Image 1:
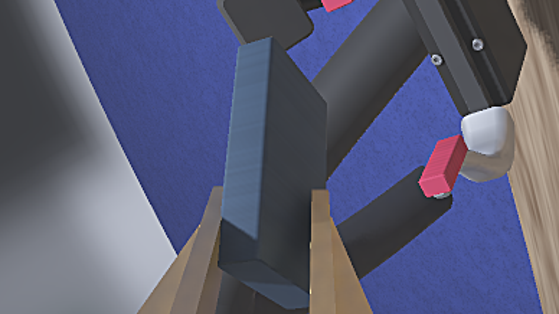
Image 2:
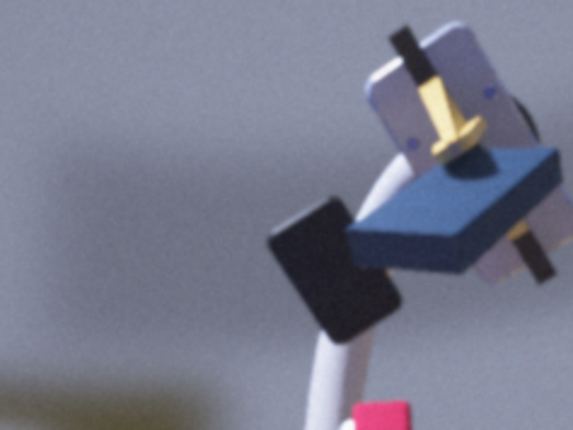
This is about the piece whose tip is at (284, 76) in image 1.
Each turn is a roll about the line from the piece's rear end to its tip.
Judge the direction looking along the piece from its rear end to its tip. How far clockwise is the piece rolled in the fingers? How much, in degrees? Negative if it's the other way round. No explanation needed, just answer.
-26
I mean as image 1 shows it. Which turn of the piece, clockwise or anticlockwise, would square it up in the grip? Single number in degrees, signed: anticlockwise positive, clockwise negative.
-26
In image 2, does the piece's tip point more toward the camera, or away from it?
toward
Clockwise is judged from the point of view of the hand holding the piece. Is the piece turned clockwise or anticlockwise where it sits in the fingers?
anticlockwise
